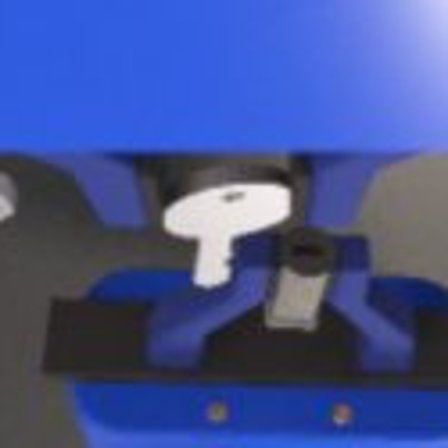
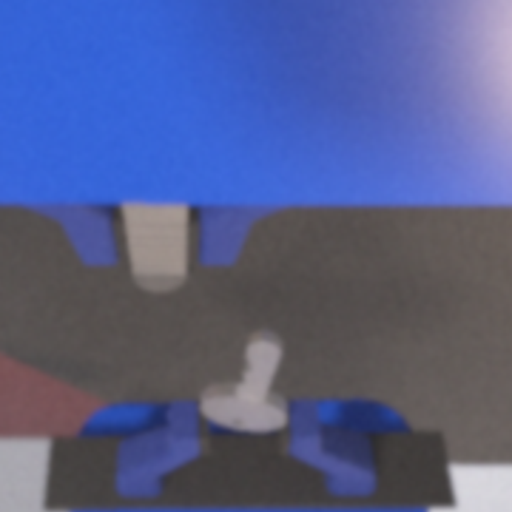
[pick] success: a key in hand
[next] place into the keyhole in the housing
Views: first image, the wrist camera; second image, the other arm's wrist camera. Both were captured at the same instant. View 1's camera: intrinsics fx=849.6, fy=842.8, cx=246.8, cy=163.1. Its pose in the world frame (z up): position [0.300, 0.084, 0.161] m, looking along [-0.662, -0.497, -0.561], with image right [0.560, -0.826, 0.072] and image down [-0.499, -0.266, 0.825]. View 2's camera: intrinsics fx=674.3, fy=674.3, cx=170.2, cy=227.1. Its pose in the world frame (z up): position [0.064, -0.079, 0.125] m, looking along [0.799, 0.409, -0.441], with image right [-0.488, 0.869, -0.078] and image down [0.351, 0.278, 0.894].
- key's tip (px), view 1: [210, 279]
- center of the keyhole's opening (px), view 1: [308, 251]
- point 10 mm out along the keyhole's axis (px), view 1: [314, 228]
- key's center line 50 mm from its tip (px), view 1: [234, 177]
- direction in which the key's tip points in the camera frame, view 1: [-0.11, 0.43, 0.90]
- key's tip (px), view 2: [267, 336]
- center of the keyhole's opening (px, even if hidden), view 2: [159, 260]
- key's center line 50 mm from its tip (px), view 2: [239, 421]
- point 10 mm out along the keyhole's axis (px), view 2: [160, 280]
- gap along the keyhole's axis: 9.5 mm
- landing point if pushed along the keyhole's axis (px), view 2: [272, 321]
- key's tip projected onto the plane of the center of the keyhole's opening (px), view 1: [209, 299]
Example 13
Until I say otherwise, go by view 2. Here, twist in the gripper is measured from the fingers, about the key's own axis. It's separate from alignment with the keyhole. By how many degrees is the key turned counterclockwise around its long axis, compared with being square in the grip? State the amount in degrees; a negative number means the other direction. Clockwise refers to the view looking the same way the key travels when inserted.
10
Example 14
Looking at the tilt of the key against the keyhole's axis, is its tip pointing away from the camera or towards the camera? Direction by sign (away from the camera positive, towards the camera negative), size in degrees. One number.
9
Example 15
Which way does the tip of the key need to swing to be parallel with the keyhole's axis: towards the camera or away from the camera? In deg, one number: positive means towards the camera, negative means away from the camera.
9
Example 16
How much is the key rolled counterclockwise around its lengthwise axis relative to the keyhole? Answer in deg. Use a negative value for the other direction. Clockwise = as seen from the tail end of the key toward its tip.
10
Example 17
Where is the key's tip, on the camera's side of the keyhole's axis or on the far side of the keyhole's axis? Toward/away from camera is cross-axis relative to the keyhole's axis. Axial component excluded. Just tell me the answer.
camera's side
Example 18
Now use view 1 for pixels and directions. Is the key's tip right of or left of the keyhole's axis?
left
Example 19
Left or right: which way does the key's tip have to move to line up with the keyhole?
right
